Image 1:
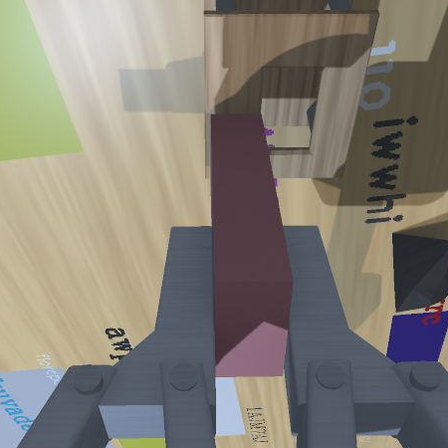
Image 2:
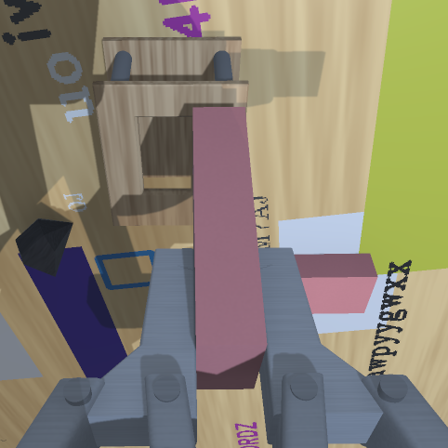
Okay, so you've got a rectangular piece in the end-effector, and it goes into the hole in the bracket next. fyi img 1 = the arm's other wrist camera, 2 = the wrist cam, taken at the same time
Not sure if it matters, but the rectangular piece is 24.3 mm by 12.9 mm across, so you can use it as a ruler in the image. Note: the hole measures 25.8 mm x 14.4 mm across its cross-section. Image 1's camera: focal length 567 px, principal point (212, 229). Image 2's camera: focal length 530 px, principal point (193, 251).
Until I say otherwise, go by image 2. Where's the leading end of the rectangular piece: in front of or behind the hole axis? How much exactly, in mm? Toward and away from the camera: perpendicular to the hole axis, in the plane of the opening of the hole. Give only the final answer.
9 mm in front
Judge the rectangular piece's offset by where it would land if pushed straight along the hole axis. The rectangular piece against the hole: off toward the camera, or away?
toward the camera
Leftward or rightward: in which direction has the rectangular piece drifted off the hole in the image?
Rightward
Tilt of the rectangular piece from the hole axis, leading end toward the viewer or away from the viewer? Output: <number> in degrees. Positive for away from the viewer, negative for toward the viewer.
-10
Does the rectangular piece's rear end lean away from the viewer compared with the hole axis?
yes
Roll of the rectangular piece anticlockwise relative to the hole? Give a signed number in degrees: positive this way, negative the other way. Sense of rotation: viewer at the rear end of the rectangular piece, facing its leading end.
0
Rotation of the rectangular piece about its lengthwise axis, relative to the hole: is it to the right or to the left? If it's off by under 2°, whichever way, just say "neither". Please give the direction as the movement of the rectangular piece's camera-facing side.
neither
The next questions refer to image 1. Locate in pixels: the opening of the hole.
(288, 113)
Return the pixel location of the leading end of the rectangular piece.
(234, 156)
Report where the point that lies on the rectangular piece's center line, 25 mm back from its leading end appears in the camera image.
(239, 210)
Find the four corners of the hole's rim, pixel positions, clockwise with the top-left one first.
(264, 69), (323, 69), (309, 152), (258, 152)
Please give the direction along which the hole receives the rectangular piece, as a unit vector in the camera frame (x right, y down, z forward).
[-0.01, -0.73, 0.68]
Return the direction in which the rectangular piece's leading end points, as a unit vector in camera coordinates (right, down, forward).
[-0.01, -0.60, 0.80]
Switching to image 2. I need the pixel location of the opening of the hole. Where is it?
(166, 158)
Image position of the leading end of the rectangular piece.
(216, 142)
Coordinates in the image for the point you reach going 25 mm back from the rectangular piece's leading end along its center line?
(220, 218)
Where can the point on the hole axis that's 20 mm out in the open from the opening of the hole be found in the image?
(164, 205)
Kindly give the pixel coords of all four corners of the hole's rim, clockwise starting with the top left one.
(137, 119), (191, 119), (191, 192), (143, 193)
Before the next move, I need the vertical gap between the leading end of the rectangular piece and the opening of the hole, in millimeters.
6
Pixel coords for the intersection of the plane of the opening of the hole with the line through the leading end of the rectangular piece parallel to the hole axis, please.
(216, 130)
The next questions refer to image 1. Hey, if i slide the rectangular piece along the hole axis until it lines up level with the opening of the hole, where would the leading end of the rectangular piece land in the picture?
(234, 142)
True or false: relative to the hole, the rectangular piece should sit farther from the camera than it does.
False
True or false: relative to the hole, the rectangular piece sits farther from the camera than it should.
True
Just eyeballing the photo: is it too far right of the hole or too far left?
It's too far left.
